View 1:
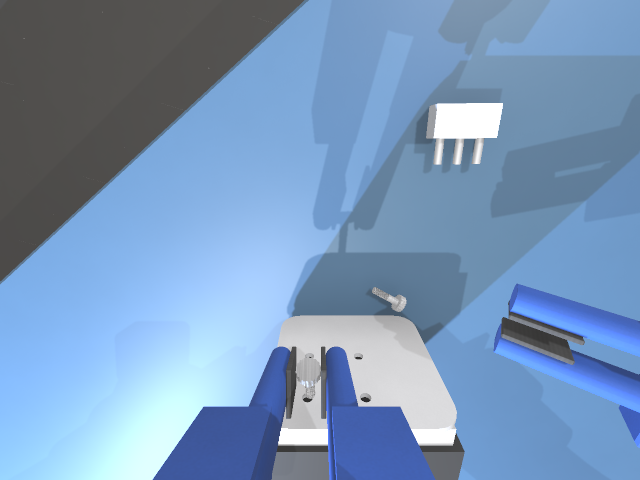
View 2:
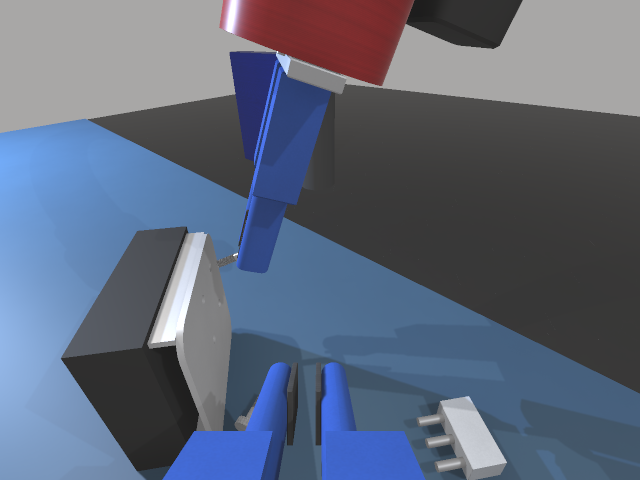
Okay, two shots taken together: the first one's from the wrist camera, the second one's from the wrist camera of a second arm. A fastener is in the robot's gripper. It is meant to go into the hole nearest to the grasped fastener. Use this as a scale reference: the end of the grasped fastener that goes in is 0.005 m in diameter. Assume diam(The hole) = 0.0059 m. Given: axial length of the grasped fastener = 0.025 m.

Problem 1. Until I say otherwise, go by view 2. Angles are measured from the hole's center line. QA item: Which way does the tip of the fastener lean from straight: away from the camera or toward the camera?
The tip leans 9° away from the camera.
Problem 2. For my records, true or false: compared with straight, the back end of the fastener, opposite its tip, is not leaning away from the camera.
True
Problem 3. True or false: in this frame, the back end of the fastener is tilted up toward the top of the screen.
True
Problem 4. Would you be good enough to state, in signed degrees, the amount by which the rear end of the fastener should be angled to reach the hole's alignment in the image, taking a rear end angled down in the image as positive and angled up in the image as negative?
+15°
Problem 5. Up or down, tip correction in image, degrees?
Up 15°
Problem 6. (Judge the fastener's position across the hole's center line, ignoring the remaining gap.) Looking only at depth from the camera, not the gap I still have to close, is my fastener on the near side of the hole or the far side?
It's on the near side.
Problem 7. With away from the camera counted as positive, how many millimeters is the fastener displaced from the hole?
-3.1 mm
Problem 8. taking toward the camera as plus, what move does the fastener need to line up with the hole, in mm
-3.1 mm
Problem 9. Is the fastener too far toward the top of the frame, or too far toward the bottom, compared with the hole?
Too far toward the top
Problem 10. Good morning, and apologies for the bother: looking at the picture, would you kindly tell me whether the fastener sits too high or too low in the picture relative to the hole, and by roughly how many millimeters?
Too high, by 1.3 mm
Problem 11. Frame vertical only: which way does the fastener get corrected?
Toward the bottom
